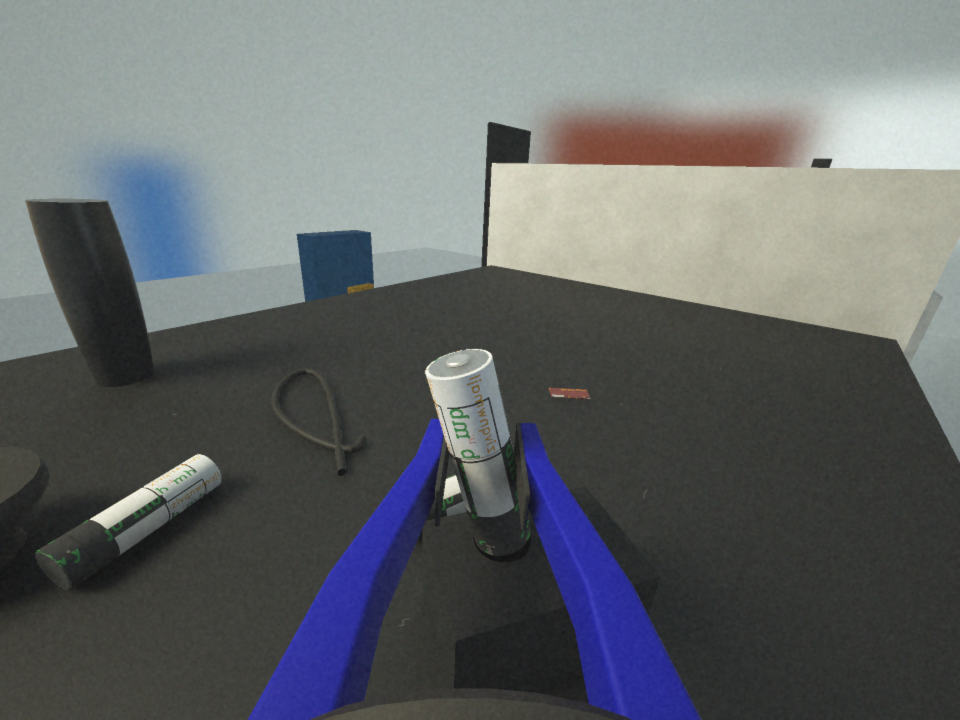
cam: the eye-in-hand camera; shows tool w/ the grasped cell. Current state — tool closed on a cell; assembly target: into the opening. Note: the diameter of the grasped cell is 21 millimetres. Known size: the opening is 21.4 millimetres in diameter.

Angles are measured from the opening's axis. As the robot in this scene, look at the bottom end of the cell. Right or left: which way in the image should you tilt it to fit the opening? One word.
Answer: left
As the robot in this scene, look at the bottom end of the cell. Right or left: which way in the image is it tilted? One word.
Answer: right
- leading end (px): x=502, y=532
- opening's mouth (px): x=502, y=538
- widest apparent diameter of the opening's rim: 58 px
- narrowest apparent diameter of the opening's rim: 45 px
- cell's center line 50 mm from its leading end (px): x=472, y=418
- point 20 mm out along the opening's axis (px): x=505, y=495
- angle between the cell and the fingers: 90°
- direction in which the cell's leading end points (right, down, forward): [0.21, 0.90, 0.38]
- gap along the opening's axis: 2.6 mm
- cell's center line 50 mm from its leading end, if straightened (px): x=513, y=415
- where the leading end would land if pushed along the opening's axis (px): x=502, y=538
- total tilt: 15°
